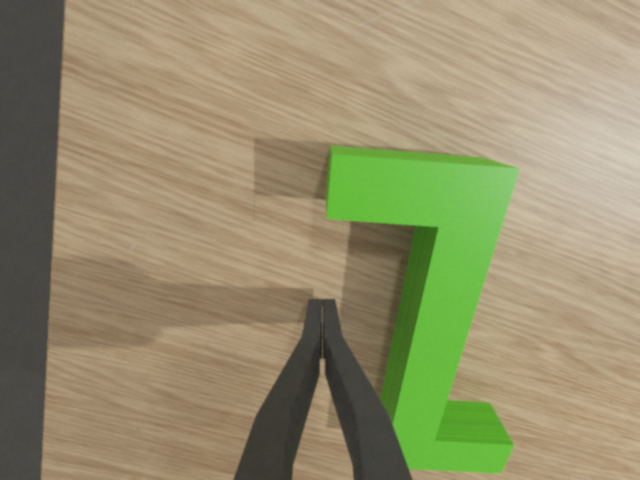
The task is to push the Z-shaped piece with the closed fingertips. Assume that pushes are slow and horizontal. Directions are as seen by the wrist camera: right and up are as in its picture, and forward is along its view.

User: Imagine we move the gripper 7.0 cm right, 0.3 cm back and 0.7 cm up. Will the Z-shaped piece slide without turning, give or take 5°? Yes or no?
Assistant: No

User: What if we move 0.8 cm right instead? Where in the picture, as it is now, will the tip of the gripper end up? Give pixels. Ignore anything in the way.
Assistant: [337, 316]

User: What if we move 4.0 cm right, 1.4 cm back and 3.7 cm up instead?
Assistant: [409, 243]

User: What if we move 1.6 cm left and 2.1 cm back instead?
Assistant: [286, 328]
